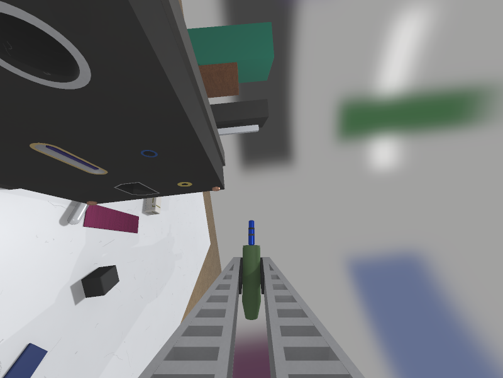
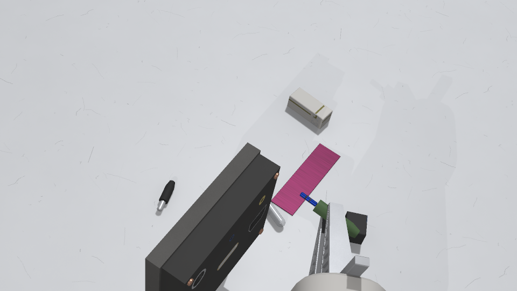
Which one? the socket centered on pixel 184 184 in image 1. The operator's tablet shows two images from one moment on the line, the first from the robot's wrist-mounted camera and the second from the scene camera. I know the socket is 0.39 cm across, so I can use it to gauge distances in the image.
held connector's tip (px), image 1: [251, 220]
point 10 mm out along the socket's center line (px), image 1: [185, 199]
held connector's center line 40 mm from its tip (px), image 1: [251, 296]
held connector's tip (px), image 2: [300, 193]
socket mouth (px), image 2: [262, 200]
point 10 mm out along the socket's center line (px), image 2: [272, 207]
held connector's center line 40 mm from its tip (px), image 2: [346, 226]
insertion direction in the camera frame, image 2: [-0.83, -0.51, 0.24]
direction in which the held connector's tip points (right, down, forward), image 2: [-0.80, -0.58, 0.14]
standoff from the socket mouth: 28 mm
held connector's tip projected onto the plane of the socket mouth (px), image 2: [268, 173]
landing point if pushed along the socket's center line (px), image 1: [246, 176]

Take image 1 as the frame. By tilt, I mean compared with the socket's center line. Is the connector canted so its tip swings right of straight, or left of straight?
Right

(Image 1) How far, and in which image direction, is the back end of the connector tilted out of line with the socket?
7° to the left

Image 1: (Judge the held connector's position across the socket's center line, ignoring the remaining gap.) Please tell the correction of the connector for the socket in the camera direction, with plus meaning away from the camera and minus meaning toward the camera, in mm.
+8 mm
